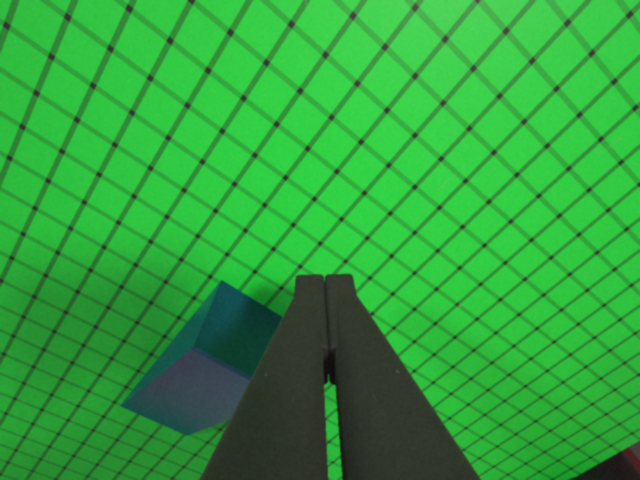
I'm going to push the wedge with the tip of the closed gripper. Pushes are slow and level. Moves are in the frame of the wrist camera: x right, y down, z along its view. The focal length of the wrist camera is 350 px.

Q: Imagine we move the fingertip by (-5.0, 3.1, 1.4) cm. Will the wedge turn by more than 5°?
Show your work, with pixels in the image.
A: The push goes from (324, 290) to (190, 367).
In the image, it goes mostly left.
The center of mass is at (210, 369). Projected to the push's height, it's at (195, 413).
The push's line passes above the center of mass.
Pushing left, above the center of mass, turns it counterclockwise.
Answer: Yes

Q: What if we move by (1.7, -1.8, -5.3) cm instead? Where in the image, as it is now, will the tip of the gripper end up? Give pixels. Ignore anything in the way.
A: (418, 232)

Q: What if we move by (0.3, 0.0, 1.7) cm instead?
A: (330, 284)

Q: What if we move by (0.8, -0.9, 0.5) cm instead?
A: (348, 263)

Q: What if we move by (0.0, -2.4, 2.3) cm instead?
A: (323, 223)

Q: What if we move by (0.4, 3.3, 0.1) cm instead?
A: (335, 386)

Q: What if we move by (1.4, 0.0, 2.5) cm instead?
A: (358, 281)

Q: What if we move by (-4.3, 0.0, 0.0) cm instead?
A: (196, 290)
